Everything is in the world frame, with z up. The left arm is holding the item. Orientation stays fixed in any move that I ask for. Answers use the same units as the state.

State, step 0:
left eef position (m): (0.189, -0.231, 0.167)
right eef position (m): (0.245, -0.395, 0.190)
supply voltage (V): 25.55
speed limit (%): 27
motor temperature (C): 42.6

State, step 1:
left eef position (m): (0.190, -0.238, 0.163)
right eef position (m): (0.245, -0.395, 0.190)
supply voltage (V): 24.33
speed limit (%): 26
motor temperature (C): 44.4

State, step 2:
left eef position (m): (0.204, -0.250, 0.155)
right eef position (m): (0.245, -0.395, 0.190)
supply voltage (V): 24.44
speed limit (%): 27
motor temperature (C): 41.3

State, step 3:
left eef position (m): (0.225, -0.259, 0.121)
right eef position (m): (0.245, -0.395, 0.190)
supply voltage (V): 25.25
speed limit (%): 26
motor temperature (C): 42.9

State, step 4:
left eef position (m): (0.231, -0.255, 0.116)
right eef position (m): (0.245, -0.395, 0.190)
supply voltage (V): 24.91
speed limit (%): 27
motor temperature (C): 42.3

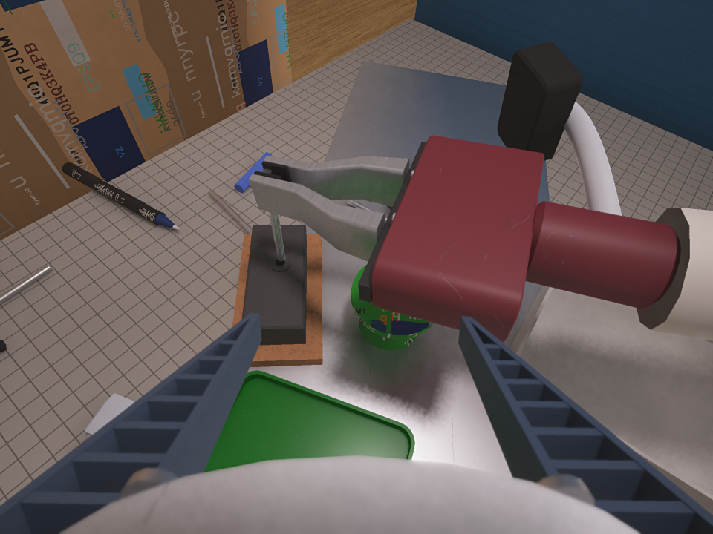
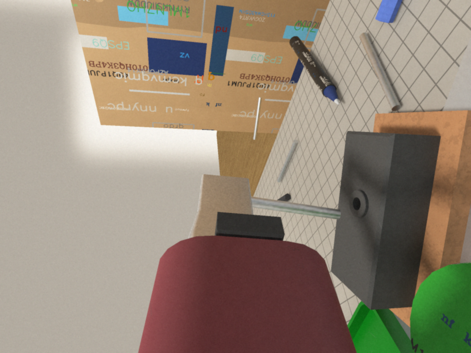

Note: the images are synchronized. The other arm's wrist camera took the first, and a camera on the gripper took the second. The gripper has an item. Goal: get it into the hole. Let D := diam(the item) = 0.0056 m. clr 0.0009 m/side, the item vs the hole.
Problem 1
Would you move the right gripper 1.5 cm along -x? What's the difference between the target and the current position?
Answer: (-0.015, 0.000, 0.000)

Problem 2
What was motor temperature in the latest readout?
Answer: 42.3 C

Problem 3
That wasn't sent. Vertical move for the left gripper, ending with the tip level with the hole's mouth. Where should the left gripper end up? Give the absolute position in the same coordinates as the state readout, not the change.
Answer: (0.231, -0.255, 0.104)
